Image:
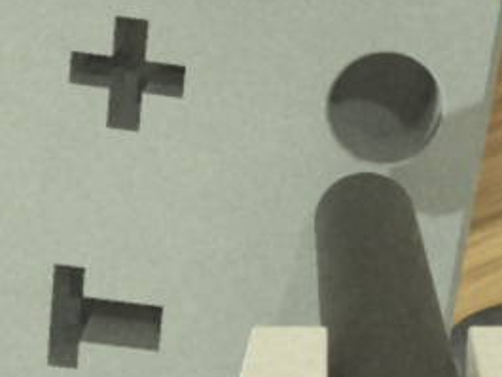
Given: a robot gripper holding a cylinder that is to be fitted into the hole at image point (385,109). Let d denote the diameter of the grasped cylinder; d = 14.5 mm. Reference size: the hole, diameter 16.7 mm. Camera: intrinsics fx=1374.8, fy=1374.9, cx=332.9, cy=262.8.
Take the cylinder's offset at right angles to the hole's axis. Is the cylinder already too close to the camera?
No
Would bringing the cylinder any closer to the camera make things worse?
No
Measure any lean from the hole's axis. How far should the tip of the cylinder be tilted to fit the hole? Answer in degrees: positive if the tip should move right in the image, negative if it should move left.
+2°
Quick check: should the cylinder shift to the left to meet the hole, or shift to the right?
It should shift to the right.
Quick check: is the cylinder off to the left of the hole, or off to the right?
It's off to the left.
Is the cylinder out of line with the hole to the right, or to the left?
left
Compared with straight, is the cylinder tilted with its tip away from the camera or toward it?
It's tilted with its tip toward the camera.
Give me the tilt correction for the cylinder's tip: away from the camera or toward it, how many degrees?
Away from the camera, 2°
